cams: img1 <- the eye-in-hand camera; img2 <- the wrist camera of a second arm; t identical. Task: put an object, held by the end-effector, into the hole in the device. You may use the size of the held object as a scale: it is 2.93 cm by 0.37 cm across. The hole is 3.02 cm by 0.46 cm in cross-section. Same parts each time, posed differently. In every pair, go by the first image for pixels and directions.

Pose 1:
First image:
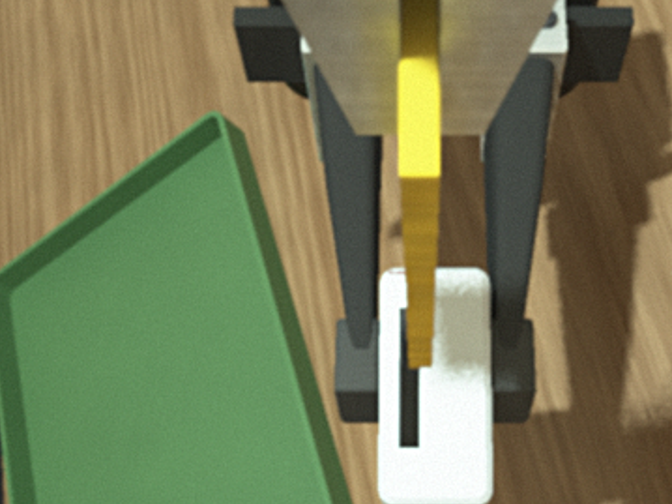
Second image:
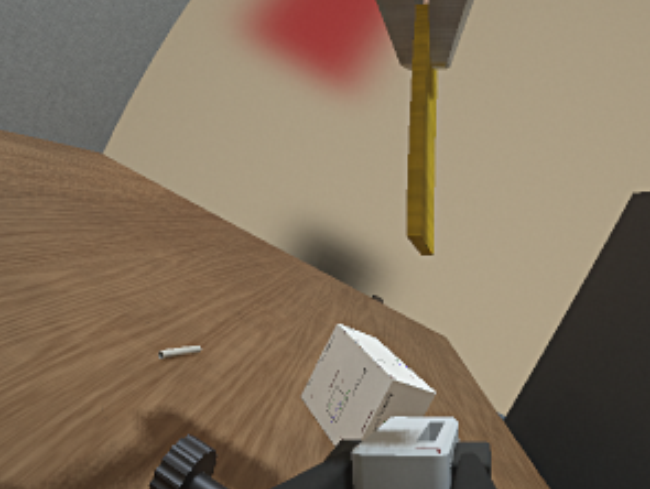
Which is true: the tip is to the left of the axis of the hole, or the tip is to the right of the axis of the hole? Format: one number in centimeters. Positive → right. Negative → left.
0.25
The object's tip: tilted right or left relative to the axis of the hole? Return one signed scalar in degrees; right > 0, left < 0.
0
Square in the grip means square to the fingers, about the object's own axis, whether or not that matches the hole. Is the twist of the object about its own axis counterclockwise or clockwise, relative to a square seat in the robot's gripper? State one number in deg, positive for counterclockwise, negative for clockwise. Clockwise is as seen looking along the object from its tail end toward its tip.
0
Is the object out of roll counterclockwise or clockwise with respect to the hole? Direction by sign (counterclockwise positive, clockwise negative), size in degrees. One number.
0
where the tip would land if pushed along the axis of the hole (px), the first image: (421, 363)
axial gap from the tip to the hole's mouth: 4.90 cm

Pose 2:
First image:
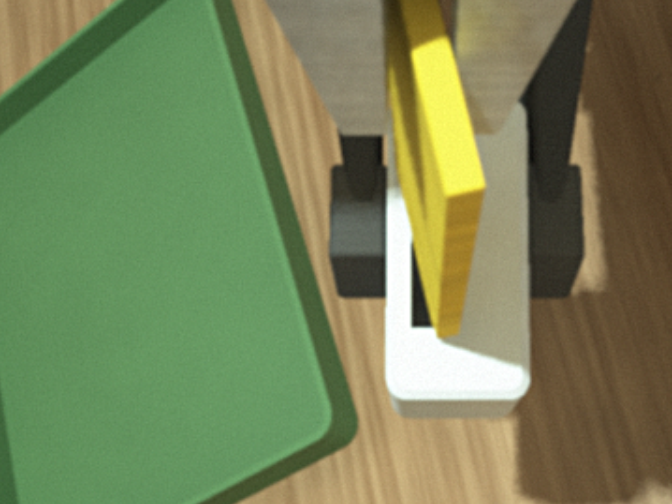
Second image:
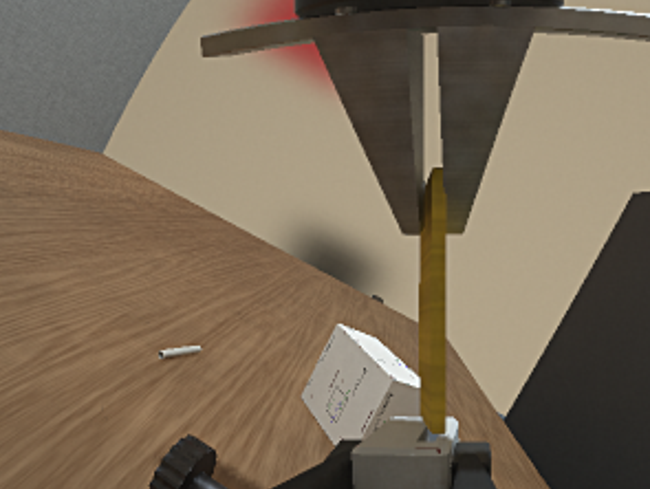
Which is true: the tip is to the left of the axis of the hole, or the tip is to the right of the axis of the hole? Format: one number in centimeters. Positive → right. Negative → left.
0.04
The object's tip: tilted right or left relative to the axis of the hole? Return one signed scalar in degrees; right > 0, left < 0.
0
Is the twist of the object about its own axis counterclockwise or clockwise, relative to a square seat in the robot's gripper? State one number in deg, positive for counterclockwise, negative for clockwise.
13
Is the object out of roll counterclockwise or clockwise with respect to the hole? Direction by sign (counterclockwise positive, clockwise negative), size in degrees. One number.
13
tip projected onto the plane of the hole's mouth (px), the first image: (426, 252)
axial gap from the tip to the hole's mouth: 0.15 cm

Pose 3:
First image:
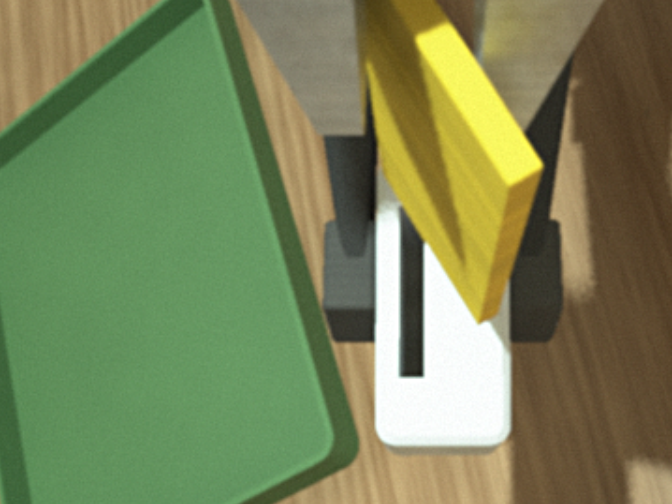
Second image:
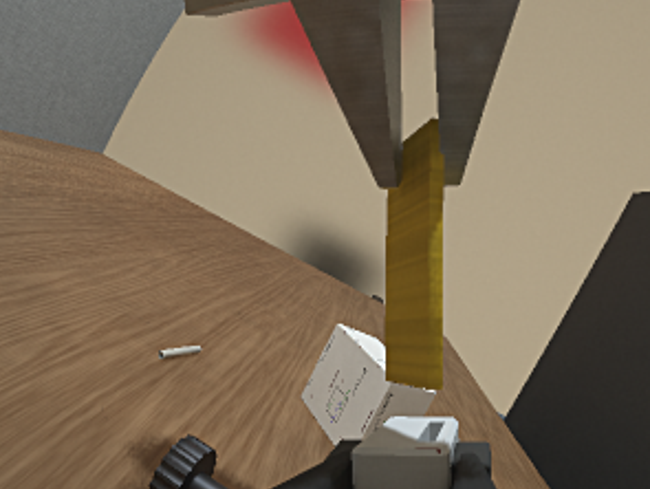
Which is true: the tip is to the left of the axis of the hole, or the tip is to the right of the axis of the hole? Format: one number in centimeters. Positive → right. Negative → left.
0.47
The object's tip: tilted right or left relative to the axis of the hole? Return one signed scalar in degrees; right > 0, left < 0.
0
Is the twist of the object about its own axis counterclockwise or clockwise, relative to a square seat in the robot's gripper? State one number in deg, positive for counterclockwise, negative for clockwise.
31
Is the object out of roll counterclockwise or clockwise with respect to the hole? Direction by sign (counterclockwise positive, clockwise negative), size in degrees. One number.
31
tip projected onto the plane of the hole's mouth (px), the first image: (439, 264)
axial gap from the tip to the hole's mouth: 1.29 cm

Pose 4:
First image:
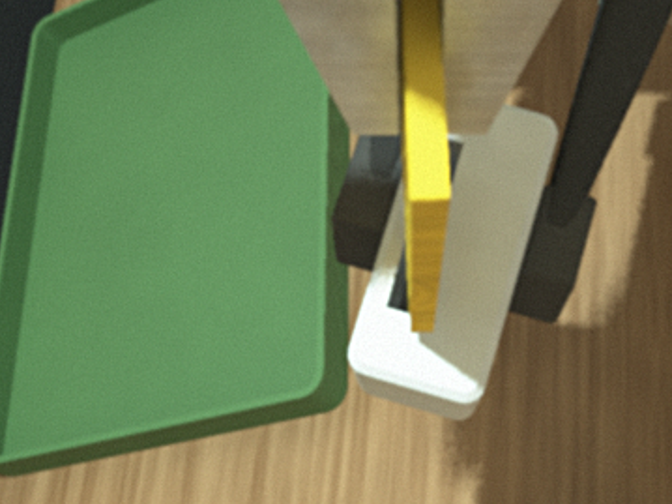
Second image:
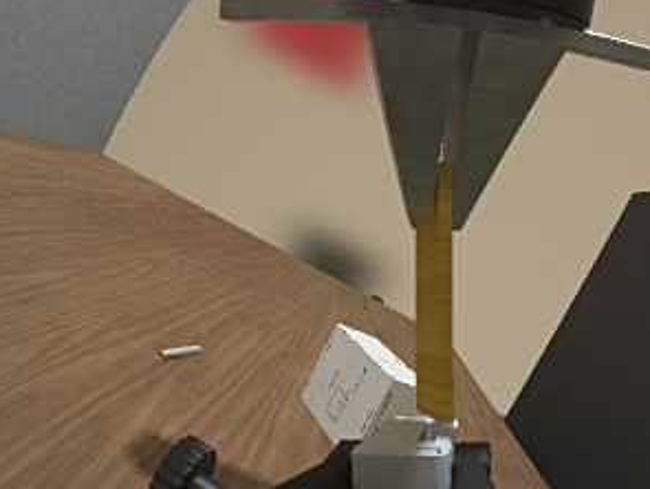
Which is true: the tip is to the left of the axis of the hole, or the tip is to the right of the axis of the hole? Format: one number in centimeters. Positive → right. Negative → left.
-0.12
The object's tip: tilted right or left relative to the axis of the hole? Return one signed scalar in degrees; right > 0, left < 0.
0
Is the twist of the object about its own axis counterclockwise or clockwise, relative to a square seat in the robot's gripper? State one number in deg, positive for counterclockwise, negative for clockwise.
3
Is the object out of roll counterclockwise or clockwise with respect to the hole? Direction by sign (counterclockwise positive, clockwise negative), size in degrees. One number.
19
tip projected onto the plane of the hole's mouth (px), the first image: (417, 248)
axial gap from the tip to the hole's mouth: 0.34 cm
